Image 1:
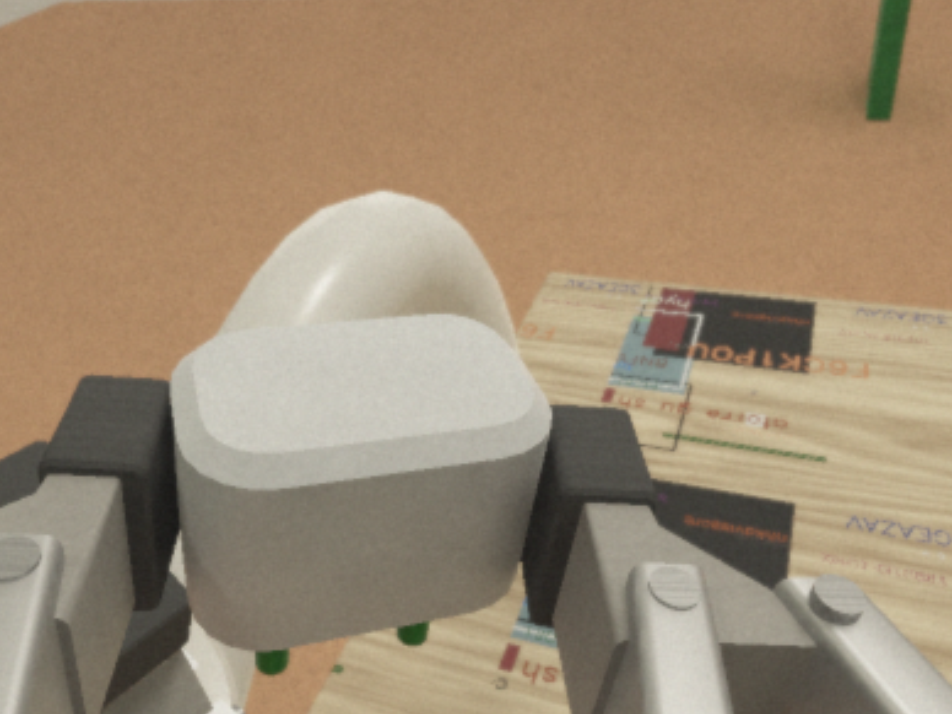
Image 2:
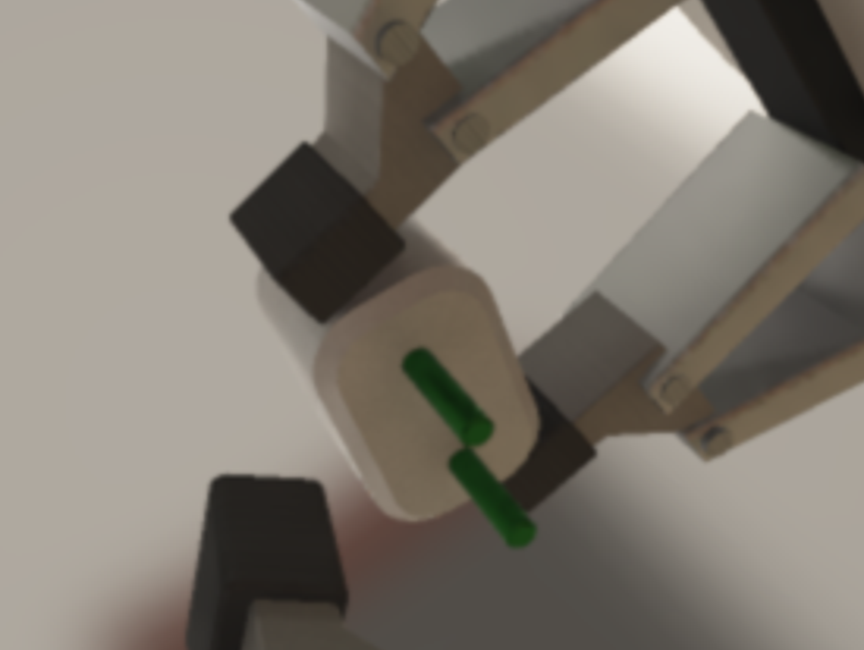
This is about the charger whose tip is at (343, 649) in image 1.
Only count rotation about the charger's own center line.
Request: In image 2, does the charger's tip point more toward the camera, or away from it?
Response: Toward
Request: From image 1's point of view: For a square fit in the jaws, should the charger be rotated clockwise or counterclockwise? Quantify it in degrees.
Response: Clockwise, 16°
